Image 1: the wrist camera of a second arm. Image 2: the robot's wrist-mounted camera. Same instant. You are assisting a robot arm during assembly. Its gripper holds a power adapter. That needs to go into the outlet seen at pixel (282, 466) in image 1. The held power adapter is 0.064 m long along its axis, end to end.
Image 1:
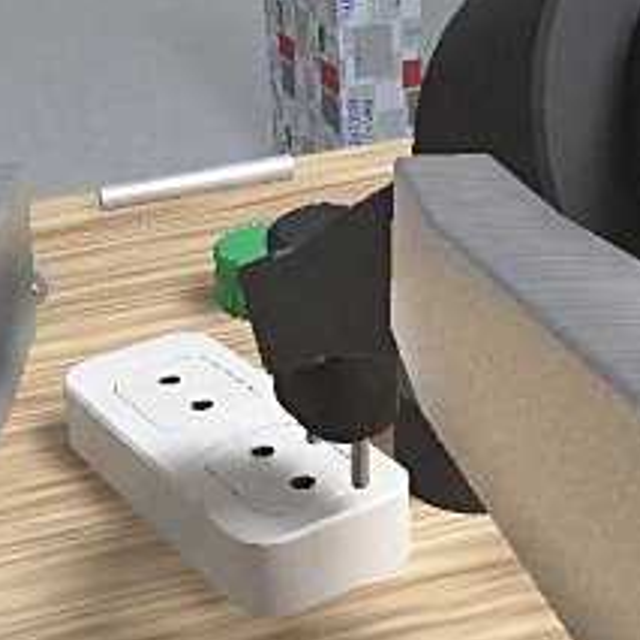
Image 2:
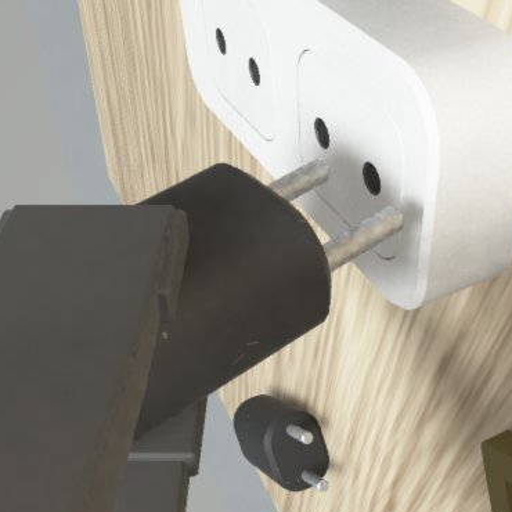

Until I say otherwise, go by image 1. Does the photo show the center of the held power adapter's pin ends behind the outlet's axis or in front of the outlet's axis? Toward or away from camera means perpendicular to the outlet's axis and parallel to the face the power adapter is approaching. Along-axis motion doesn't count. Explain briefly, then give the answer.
Image 1: leading end at x=336, y=462, outlet at x=282, y=466
Image 2: leading end at x=358, y=192, outlet at x=345, y=155
Let g be the gap along the axis, d the offset away from image 1's camera, and s the offset to the right in image 1
s ≈ 13.4 mm
In image 1 it looks 0.1 mm out along the axis: 0.86 g + 0.51 d - 0.01 s = 0.1
In image 2 it looks 6.5 mm across the axis (down is positive): -0.92 d - 0.4 s = 6.5
Solving: g = 7.9 mm, d = -12.9 mm
So: In front
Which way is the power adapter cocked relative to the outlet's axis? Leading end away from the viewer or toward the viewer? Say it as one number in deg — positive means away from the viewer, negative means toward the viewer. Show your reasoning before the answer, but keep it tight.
Leading end at x=336, y=462
20 mm back along its center line: x=335, y=396
If it were straight, that would be at x=332, y=387
The difference has a component of 7.6 px toward the viewer
At about 2.02 px/mm, that's 7.6 / 2.02 = 3.8 mm
Its tail end leans asin(3.8 / 20) = 11° that way, so its leading end points away from the viewer
So: 11
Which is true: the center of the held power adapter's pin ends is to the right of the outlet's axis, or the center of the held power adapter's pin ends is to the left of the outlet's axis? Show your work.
Leading end at x=336, y=462, outlet at x=282, y=466
Gap along the axis ≈ 7.9 mm
Pushed straight in, it lands at x=338, y=490
Its miss has a component of 54.5 px to the right
Scale that way ≈ 4.06 px/mm
Offset = 54.5 / 4.06 = 13.4 mm
So: Right
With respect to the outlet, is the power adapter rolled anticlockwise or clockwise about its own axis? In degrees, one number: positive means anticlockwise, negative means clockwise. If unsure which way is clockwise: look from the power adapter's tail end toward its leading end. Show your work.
Across its leading end, its midline runs from x=329, y=465 to x=343, y=458
Matched to the outlet, that would run from x=329, y=465 to x=343, y=458
So it's rolled about 0°
So: 0
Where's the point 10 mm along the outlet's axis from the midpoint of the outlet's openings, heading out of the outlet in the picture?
x=279, y=431
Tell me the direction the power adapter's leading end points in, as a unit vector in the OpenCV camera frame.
[0.06, 0.84, 0.54]
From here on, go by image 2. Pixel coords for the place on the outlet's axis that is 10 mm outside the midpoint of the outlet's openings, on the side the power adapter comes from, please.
x=299, y=169
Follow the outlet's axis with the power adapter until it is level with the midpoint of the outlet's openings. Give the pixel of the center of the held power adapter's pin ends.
x=398, y=178
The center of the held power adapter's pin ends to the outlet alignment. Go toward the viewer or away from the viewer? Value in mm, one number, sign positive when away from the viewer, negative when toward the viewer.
17.3
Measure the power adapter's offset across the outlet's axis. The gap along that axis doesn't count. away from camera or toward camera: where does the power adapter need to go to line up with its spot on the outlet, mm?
away from camera, 17.3 mm
